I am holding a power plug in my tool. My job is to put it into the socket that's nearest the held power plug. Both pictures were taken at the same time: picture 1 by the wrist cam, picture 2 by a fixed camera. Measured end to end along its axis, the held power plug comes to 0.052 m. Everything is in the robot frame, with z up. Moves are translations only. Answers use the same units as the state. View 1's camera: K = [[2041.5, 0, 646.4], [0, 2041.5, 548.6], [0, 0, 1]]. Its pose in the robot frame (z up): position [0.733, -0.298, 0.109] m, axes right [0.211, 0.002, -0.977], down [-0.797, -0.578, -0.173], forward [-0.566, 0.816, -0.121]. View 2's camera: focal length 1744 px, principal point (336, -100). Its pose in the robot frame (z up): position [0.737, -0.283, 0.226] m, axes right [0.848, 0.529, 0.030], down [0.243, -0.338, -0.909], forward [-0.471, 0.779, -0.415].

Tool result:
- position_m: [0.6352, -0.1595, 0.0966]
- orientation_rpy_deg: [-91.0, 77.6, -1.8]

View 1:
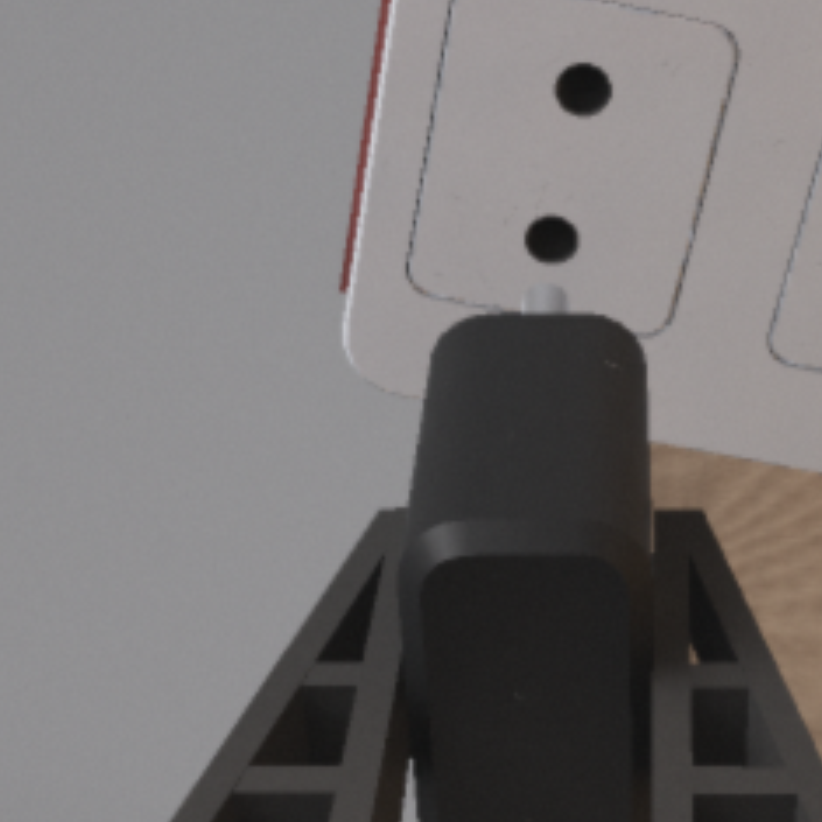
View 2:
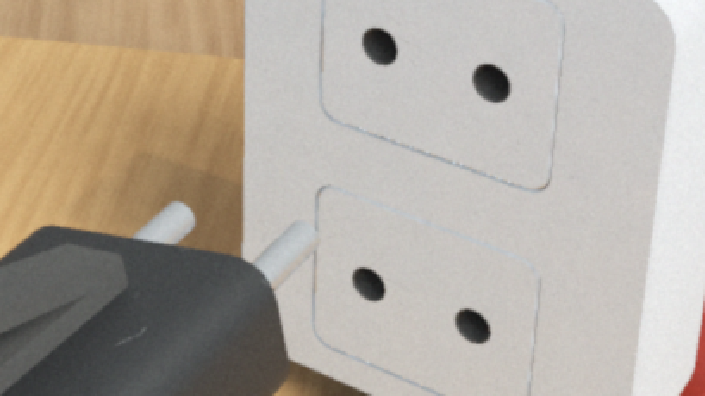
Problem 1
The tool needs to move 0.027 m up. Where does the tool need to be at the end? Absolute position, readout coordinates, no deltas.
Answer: [0.6352, -0.1595, 0.1236]

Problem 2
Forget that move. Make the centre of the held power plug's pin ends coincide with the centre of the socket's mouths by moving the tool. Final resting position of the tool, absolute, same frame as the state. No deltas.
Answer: [0.6355, -0.1100, 0.0966]

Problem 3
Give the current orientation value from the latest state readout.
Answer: [-91.0, 77.6, -1.8]
